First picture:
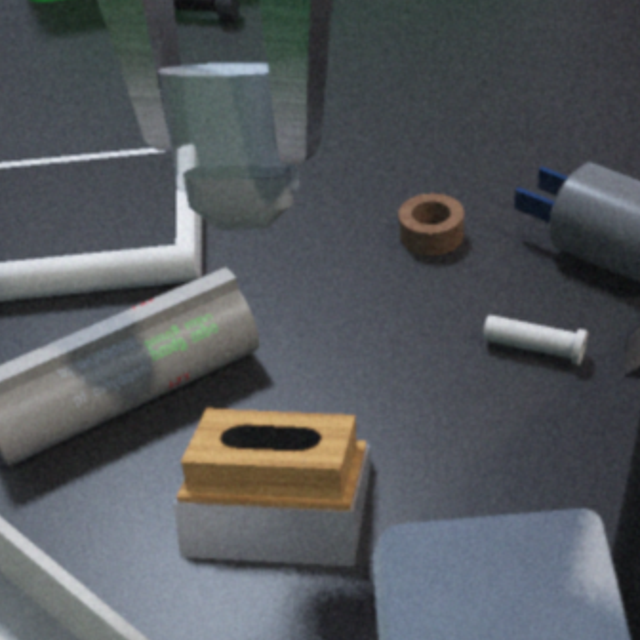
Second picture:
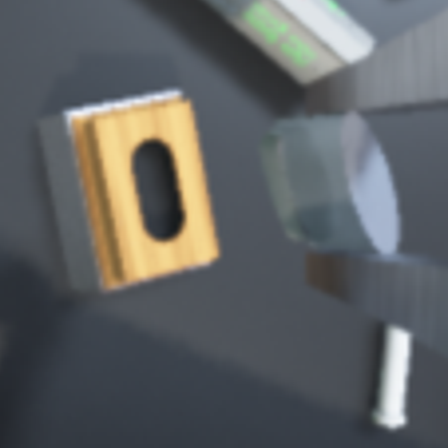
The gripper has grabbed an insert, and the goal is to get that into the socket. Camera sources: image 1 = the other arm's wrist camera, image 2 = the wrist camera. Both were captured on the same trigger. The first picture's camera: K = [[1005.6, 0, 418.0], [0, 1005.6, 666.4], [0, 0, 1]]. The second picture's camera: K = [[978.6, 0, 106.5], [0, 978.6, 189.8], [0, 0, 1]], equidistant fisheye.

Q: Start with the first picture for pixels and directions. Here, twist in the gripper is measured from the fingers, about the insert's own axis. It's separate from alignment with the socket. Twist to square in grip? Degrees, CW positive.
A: +21°

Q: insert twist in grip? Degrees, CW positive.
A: -21°

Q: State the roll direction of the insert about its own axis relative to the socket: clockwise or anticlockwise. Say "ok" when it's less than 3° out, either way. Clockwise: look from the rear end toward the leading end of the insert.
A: Anticlockwise

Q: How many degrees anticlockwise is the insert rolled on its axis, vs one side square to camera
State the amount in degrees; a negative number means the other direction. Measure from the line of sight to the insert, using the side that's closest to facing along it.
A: -7

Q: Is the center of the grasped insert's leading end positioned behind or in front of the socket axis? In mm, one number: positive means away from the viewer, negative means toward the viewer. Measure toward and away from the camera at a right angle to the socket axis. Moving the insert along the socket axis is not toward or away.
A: 3

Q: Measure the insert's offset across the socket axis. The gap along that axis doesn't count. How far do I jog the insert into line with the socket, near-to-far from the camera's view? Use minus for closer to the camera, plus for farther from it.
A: -3 mm
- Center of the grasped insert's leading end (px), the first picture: [243, 225]
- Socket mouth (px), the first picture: [270, 437]
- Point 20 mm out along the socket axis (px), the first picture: [260, 359]
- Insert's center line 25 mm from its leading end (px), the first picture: [226, 90]
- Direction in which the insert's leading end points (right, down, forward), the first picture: [0.01, 0.72, 0.69]
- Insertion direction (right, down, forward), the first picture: [0.01, 0.72, 0.69]
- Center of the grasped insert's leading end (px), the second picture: [278, 184]
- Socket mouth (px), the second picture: [158, 190]
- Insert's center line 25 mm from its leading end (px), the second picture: [357, 184]
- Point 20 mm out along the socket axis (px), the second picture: [198, 190]
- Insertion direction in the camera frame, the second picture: [-0.37, 0.00, 0.93]
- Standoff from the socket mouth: 48 mm
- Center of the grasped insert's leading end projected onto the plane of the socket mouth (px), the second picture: [167, 184]
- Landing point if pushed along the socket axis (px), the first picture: [269, 432]
